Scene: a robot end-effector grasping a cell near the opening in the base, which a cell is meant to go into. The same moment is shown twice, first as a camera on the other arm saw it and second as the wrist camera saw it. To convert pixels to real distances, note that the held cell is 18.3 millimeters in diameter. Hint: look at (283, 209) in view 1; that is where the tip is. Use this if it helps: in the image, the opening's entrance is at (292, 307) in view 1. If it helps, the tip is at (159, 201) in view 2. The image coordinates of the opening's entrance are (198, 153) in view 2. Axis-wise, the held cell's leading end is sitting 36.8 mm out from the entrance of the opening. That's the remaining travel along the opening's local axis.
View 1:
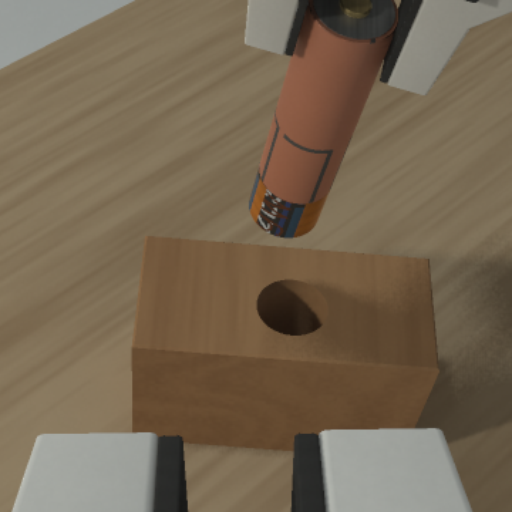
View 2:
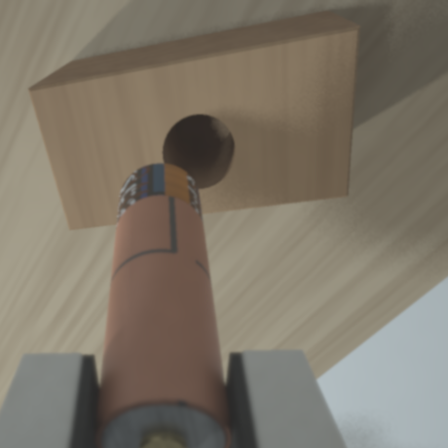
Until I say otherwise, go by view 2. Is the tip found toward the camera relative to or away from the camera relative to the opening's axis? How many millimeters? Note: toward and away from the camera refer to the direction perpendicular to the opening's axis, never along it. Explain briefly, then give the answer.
View 2: tip at (159, 201), opening at (198, 153)
View 1: tip at (283, 209), opening at (292, 307)
Let g be the gap along the axis, d the offset away from view 2's camera, and s the offset to the right in view 2
s ≈ -7.1 mm
In view 2 it looks 11.1 mm out along the axis: 0.28 g + 0.96 d + 0.08 s = 11.1
In view 1 it looks 23.9 mm out along the axis: 0.65 g - 0.75 d - 0.15 s = 23.9
Solving: g = 36.8 mm, d = 1.4 mm
Answer: Away, 1.4 mm
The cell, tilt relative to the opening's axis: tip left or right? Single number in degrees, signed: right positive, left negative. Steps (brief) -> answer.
Tip at (159, 201)
50 mm back along its center line: (161, 362)
If it were straight, that would be at (123, 331)
The difference has a component of 44.3 px right
At about 6.62 px/mm, that's 44.3 / 6.62 = 6.7 mm
Its rear end leans asin(6.7 / 50) = 8° that way, so its tip points left
Answer: -8
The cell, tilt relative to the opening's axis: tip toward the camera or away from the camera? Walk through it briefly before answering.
Tip at (159, 201)
50 mm back along its center line: (161, 362)
If it were straight, that would be at (123, 331)
The difference has a component of 25.0 px away from the camera
At about 5.16 px/mm, that's 25.0 / 5.16 = 4.8 mm
Its rear end leans asin(4.8 / 50) = 6° that way, so its tip points toward the camera
Answer: Toward
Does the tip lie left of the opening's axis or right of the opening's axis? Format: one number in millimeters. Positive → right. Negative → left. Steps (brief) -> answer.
Tip at (159, 201), opening at (198, 153)
Gap along the axis ≈ 36.8 mm
Pushed straight in, it lands at (173, 152)
Its miss has a component of 24.8 px left
Scale that way ≈ 3.51 px/mm
Offset = 24.8 / 3.51 = 7.1 mm
Answer: -7.1
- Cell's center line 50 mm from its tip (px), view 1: (334, 64)
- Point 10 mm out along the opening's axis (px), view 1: (297, 284)
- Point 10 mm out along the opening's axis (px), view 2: (196, 164)
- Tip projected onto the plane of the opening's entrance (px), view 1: (267, 301)
